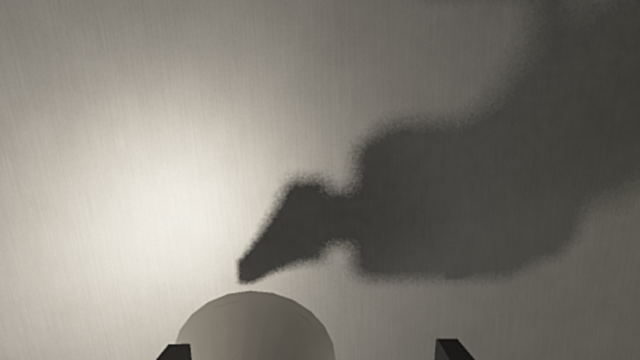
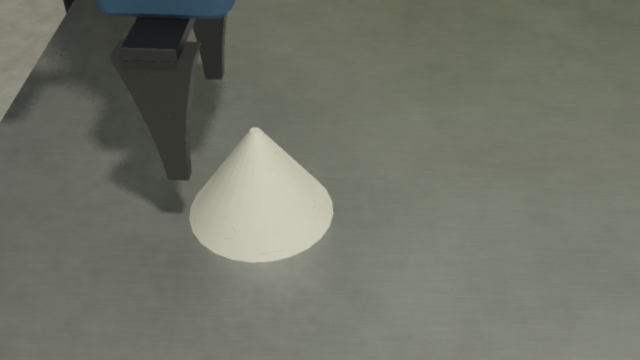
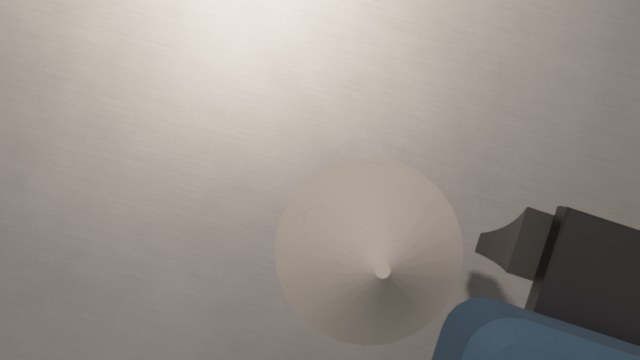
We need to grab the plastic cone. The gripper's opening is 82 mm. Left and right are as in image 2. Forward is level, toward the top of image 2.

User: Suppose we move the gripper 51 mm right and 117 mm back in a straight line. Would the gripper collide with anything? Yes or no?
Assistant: Yes
